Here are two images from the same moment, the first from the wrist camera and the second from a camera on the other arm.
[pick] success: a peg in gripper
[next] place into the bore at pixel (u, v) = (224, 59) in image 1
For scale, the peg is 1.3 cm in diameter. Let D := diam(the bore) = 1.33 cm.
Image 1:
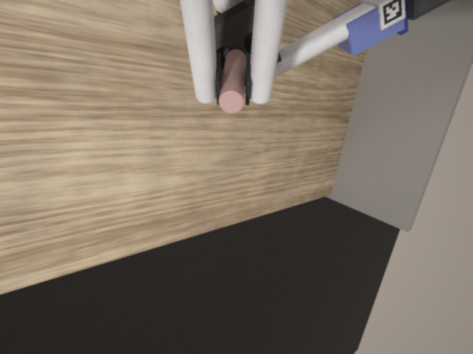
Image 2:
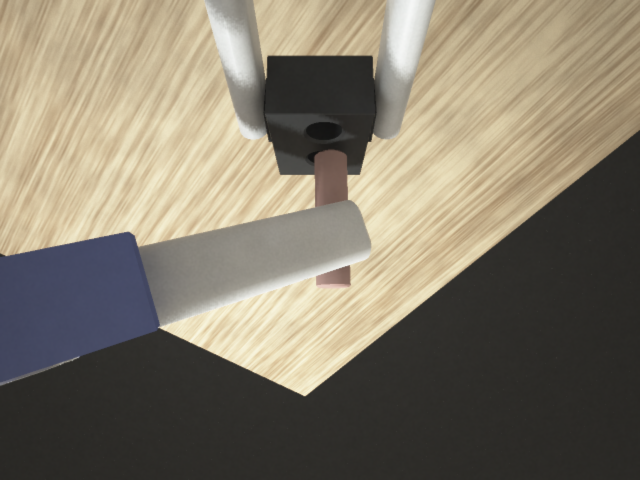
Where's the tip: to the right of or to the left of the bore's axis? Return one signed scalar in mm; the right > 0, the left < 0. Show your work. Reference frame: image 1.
Tip at [236, 59], bore at [224, 59]
Gap along the axis ≈ 1.8 mm
Pushed straight in, it lands at [236, 58]
Its miss has a component of 11.4 px to the right
Scale that way ≈ 1.56 px/mm
Offset = 11.4 / 1.56 = 7.3 mm
Answer: 7.3

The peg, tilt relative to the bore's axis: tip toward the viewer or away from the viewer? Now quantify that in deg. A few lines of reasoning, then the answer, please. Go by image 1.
If it were straight, the peg would be seen about 21° from end-on
It's seen about 23° from end-on
Its back end leans 23 - 21 = 2° away from the viewer, so its tip points toward the viewer
Answer: toward, 2°

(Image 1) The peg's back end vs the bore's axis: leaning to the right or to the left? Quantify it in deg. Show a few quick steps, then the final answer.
Tip at [236, 59]
50 mm back along its center line: [231, 100]
If it were straight, that would be at [236, 97]
The difference has a component of 4.7 px to the left
At about 1.96 px/mm, that's 4.7 / 1.96 = 2.4 mm
Its back end leans asin(2.4 / 50) = 3° that way, so its tip points to the right
Answer: left, 3°

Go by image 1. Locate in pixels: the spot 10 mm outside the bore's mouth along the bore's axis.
[224, 65]

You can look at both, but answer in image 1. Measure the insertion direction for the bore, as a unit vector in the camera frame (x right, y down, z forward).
[0.00, -0.69, 0.72]

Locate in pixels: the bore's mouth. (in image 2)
[323, 159]

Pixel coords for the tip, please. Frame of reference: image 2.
[330, 155]

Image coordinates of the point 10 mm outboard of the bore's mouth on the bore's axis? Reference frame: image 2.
[323, 181]

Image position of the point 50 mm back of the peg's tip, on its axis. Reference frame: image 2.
[333, 280]

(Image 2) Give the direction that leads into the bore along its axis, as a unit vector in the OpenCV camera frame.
[0.00, -0.97, 0.25]

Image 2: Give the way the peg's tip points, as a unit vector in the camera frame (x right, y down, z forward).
[-0.02, -0.98, 0.19]

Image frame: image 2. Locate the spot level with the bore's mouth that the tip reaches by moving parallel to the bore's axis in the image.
[330, 151]

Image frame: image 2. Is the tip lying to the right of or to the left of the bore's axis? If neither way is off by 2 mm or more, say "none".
right

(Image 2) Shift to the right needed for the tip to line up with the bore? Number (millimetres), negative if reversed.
-2.9

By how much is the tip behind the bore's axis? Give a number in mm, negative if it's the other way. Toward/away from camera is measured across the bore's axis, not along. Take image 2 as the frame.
-6.7

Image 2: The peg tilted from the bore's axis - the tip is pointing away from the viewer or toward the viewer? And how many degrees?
toward, 4°

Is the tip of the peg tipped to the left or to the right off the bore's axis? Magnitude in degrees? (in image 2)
left, 1°
